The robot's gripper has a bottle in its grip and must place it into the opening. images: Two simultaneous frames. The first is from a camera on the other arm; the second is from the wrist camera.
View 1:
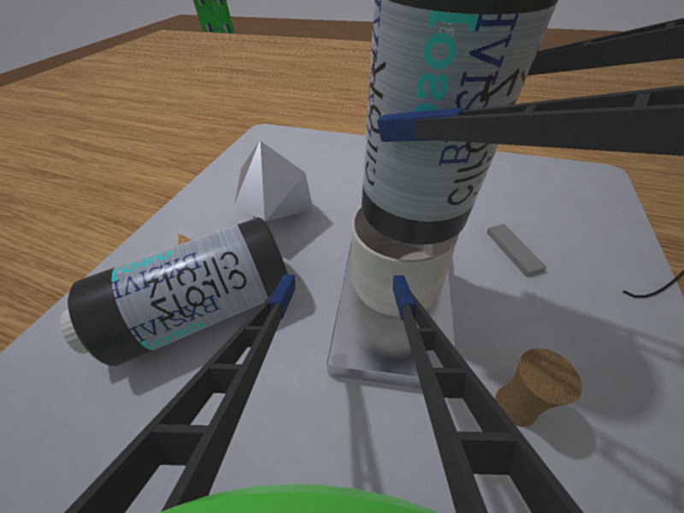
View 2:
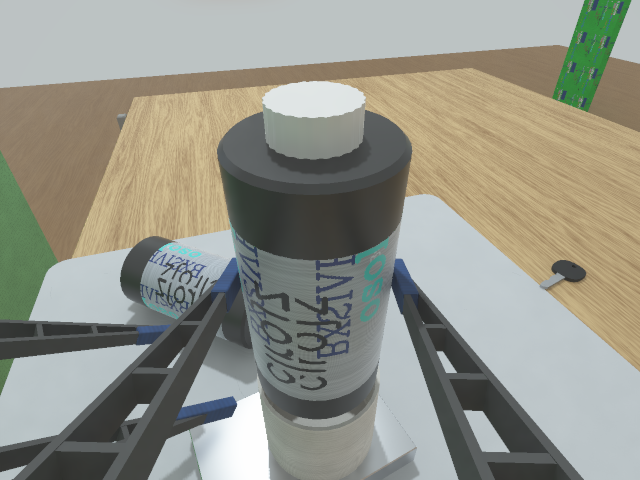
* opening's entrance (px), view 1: [404, 222]
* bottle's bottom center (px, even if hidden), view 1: [413, 209]
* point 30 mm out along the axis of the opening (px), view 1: [409, 181]
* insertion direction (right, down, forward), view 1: [0.04, 0.67, 0.74]
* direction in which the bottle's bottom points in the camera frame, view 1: [0.00, 0.65, 0.76]
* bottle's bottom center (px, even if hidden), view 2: [317, 362]
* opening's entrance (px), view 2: [318, 370]
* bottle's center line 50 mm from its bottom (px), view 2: [316, 294]
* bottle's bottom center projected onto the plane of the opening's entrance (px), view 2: [317, 377]
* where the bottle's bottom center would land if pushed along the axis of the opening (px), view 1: [410, 225]
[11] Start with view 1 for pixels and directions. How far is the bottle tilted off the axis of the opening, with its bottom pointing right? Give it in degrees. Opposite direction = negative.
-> -3
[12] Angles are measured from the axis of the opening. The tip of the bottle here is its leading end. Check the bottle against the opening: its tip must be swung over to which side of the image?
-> Right
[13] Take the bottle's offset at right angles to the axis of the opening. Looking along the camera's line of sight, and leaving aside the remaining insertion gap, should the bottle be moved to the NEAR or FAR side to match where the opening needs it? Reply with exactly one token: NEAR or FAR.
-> FAR
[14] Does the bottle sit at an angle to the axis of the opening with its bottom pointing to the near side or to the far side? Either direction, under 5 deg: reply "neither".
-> neither
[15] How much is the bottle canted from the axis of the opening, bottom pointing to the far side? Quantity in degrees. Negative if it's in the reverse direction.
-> 1
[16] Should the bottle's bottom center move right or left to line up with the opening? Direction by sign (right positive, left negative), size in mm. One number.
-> -3.9
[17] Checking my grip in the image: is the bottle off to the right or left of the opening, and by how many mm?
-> Right, 3.9 mm
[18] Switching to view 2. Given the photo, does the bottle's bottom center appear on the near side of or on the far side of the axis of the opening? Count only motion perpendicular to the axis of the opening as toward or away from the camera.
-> near side
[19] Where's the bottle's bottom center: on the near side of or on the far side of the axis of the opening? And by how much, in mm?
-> near side, 4.4 mm
